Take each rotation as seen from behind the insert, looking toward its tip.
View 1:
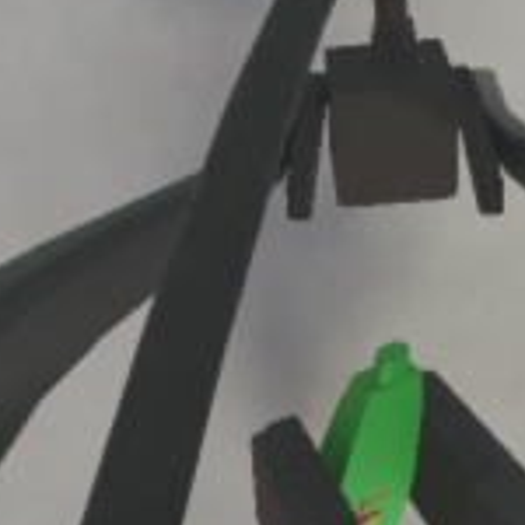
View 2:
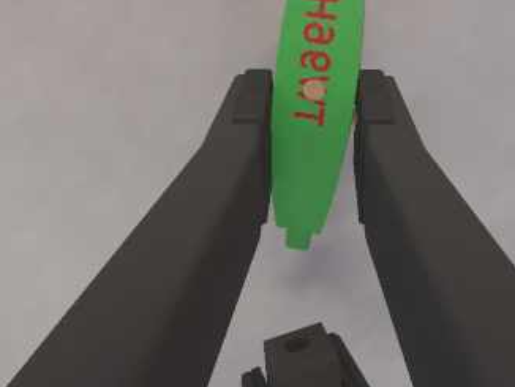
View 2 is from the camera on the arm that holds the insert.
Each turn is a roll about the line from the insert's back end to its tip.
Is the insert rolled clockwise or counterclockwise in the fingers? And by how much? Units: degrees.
8° clockwise
